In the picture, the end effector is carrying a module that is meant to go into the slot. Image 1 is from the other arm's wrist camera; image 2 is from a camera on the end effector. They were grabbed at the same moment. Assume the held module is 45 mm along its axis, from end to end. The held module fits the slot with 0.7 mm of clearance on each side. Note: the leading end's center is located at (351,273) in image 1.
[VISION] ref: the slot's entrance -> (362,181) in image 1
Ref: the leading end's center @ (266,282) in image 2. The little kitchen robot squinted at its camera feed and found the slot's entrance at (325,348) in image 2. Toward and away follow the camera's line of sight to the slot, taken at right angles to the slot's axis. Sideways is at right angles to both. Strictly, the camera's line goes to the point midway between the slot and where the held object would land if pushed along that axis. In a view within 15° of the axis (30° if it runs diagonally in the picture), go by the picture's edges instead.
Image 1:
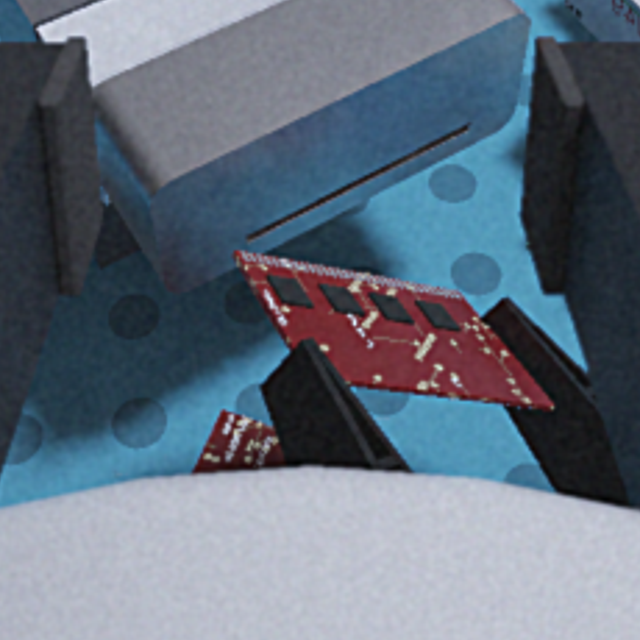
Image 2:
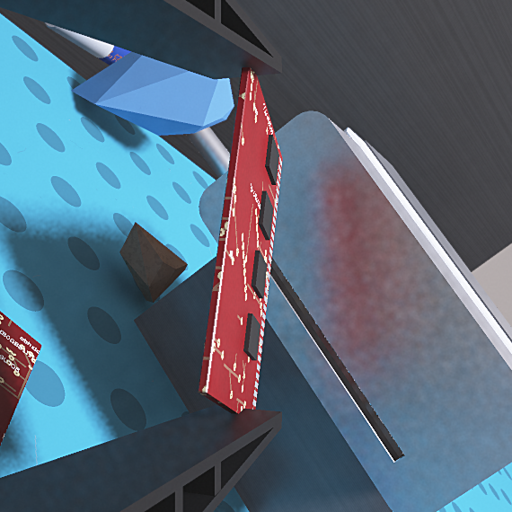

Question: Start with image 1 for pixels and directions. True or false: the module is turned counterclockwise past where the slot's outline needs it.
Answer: False
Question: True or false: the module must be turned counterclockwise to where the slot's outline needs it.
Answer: True
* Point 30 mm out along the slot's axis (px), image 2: (289,356)
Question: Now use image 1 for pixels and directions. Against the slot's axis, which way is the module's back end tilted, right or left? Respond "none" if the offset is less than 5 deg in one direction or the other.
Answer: none
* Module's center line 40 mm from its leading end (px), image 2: (231,219)
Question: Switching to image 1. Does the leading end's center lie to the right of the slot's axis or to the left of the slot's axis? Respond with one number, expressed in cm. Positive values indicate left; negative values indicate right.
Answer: 1.61
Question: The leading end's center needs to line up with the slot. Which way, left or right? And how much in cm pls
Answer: Right, 1.61 cm
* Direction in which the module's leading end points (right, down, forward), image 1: [-0.39, -0.48, 0.79]
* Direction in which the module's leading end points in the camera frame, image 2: [0.08, 0.35, 0.93]
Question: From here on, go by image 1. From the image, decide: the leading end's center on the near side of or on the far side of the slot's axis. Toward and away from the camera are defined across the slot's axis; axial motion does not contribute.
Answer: Near side
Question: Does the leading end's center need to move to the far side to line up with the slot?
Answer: Yes
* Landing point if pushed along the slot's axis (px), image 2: (297,284)
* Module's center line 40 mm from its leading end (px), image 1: (429,380)
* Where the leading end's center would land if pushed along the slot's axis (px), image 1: (300,205)
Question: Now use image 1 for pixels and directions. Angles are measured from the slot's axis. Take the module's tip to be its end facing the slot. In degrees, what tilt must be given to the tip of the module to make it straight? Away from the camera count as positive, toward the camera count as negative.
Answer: -19°
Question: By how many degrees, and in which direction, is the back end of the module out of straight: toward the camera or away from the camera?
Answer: 19°, toward the camera
